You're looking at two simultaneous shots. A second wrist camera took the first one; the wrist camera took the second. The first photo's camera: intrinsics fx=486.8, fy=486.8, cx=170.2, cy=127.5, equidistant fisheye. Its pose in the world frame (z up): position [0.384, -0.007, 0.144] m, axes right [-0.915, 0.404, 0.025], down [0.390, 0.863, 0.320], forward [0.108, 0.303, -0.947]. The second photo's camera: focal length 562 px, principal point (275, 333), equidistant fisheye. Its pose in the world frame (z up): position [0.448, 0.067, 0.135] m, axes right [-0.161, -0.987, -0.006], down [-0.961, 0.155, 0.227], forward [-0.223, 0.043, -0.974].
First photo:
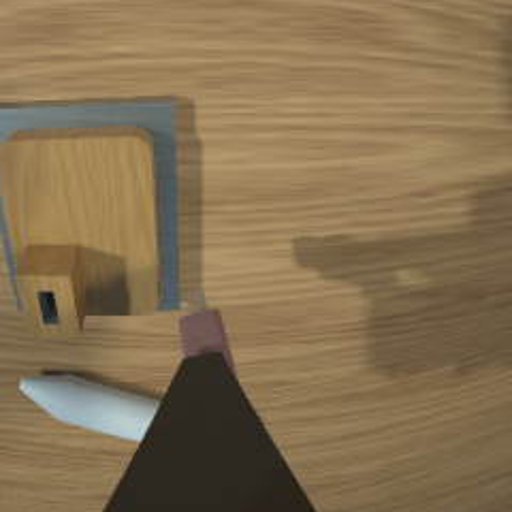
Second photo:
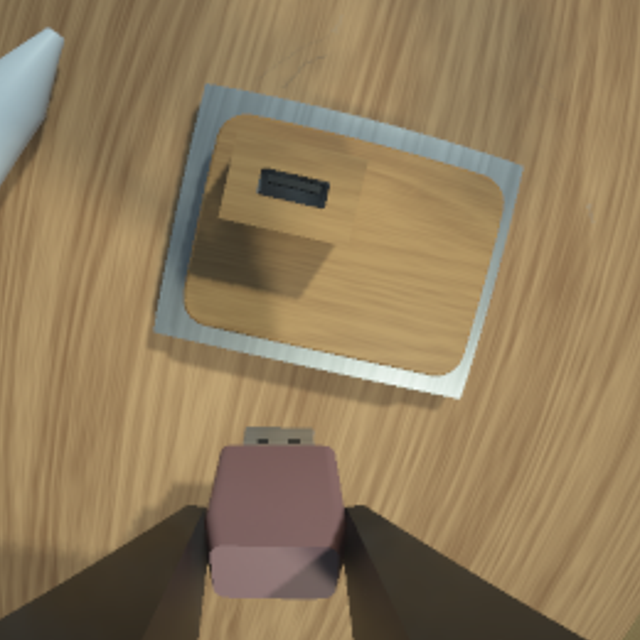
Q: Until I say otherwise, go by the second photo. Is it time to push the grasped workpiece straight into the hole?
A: No. Tilt the grasped workpiece's tail end 3 degrees toward the top of the picture, pivoting on its tip. Roll it 13 degrees clockwise, as seen from its tail end. Move the grasped workpiece 2 mm to the right and 44 mm toward the top of the picture. Then push it straight in.
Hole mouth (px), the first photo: (48, 308)
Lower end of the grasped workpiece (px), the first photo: (199, 306)
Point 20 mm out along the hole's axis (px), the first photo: (35, 355)
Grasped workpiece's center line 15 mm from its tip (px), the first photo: (207, 345)
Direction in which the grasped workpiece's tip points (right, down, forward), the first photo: [-0.08, -0.32, 0.94]
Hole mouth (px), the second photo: (293, 188)
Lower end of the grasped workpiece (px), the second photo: (278, 437)
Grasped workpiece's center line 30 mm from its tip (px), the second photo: (275, 539)
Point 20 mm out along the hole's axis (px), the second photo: (296, 183)
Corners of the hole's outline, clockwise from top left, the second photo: (262, 166), (331, 182), (324, 209), (255, 194)
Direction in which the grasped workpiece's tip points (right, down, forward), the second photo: [0.02, -0.28, 0.96]
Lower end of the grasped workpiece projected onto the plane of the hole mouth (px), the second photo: (279, 419)
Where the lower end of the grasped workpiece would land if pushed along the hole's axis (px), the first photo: (196, 286)
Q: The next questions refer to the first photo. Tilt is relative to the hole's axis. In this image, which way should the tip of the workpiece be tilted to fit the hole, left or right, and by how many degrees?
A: Right, 3 degrees
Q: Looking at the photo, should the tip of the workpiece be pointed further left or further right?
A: It should be pointed further right.
